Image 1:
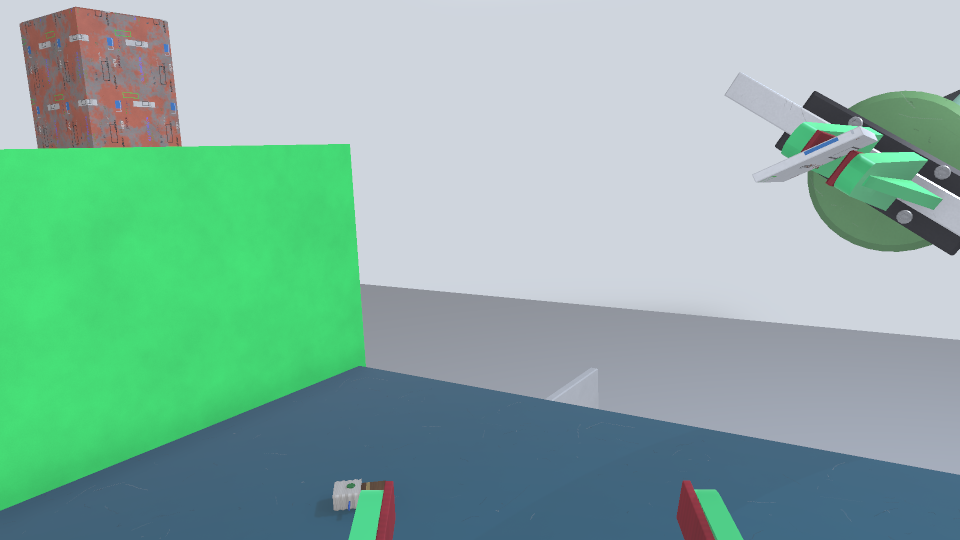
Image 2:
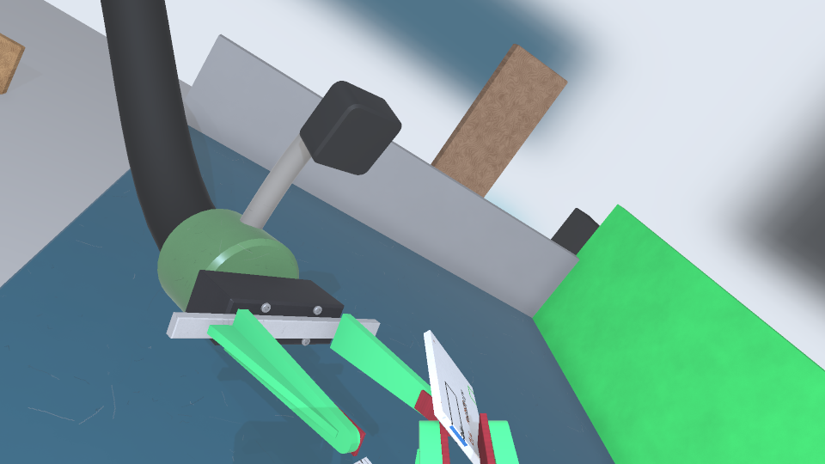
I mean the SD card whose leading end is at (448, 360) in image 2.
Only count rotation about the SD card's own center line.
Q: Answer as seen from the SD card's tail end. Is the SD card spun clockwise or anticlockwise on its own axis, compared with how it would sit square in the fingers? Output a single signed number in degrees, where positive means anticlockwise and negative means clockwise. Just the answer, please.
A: 32

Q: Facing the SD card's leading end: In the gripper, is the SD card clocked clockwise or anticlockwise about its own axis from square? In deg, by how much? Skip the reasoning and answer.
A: 32° clockwise

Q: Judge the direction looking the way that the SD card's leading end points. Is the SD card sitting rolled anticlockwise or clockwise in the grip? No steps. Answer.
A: Anticlockwise

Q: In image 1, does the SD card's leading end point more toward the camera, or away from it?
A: Toward

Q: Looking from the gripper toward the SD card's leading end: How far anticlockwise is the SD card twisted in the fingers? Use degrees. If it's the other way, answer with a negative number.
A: 32
